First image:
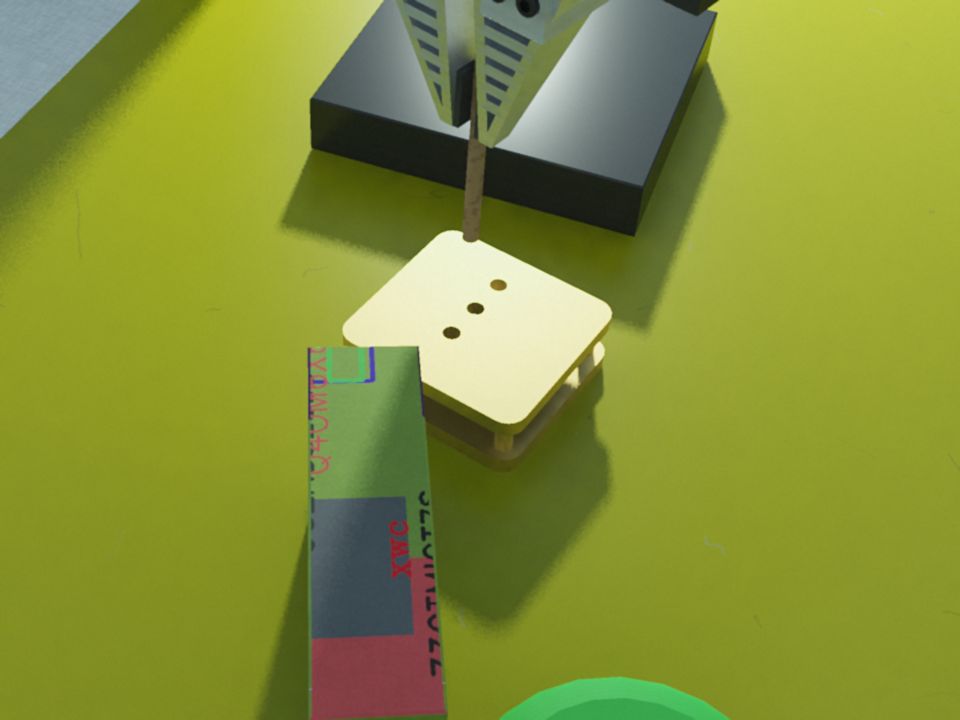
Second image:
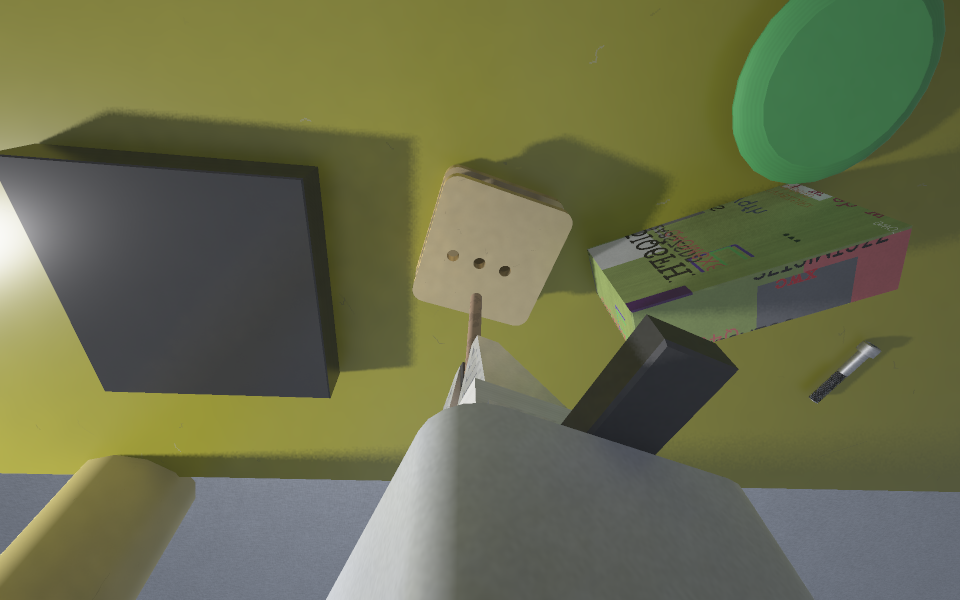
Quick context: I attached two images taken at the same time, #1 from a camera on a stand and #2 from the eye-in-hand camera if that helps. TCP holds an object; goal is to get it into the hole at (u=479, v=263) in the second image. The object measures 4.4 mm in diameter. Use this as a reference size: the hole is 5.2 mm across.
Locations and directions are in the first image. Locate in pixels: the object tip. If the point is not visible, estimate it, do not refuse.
(470, 238)
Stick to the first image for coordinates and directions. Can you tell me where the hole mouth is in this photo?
(475, 308)
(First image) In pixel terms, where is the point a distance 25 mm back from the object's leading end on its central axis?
(476, 159)
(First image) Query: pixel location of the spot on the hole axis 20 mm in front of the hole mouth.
(480, 254)
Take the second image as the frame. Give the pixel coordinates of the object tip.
(476, 297)
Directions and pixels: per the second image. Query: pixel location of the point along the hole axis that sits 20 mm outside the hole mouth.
(482, 286)
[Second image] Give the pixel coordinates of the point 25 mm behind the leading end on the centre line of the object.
(474, 337)
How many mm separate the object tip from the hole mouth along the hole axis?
22.9 mm
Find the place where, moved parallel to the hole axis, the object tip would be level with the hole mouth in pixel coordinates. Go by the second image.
(474, 271)
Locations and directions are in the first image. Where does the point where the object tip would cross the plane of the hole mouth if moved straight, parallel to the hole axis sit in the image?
(465, 300)
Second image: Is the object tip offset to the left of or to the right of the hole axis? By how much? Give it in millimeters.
Left, 2.6 mm
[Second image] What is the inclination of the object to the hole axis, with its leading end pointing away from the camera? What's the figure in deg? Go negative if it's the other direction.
-0.6
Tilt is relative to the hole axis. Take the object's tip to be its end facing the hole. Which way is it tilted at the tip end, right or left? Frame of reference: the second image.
right
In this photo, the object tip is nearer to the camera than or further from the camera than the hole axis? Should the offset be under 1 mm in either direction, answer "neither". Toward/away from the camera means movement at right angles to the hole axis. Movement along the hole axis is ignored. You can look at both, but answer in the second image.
Further
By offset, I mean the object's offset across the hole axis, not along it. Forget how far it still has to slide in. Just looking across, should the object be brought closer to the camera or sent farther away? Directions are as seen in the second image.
closer
